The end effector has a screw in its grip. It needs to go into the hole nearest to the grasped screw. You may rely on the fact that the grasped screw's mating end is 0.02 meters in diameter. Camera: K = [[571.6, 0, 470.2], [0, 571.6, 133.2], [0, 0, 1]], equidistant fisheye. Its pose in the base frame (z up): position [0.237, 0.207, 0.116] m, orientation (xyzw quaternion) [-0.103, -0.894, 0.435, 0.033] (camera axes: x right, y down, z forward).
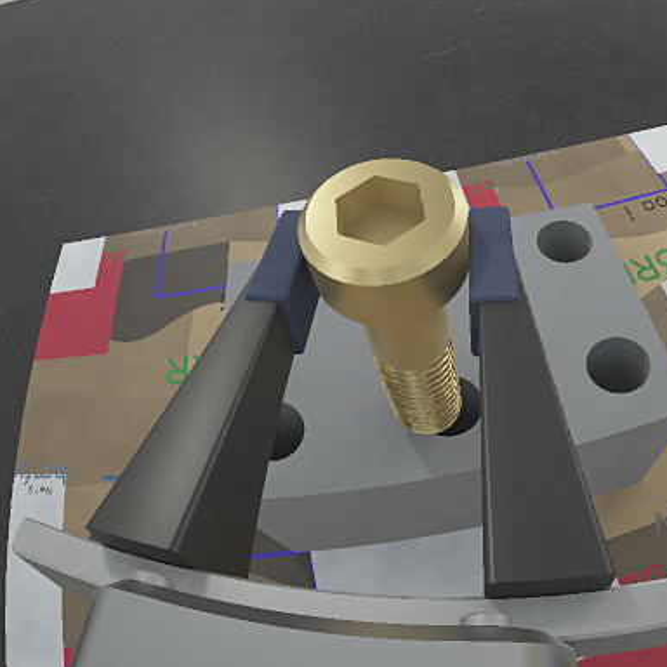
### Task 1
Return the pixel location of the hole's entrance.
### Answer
(448,405)
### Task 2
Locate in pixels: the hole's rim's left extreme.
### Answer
(413,410)
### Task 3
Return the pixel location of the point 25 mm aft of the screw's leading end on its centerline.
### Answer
(417,365)
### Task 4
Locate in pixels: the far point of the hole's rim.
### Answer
(442,375)
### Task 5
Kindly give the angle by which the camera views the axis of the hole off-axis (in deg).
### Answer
25
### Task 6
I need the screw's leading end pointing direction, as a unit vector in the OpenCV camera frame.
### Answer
[0.05, 0.78, 0.62]
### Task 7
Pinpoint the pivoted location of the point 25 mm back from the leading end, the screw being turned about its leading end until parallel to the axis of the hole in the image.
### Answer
(419,365)
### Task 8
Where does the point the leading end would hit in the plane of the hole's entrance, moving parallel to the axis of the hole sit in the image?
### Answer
(429,410)
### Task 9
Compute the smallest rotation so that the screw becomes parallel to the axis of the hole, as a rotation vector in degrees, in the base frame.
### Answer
[0, -1, 0]
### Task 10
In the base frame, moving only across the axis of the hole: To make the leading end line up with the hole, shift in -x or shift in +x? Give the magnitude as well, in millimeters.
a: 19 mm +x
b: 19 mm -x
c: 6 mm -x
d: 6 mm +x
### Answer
c
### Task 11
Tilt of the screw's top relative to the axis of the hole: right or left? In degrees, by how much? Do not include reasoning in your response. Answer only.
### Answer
1° left
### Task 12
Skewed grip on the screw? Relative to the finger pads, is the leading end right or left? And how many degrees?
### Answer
1° right
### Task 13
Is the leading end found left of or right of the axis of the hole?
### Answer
left
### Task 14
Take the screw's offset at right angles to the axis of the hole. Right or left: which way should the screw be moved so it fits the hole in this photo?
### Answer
right
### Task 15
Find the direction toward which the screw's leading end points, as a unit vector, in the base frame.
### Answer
[-0.02, 0.00, -1.00]
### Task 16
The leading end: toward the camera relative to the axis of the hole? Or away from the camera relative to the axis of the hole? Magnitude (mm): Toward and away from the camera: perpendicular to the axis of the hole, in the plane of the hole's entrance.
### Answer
1 mm toward
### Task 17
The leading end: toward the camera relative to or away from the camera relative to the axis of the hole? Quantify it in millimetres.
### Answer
1 mm toward
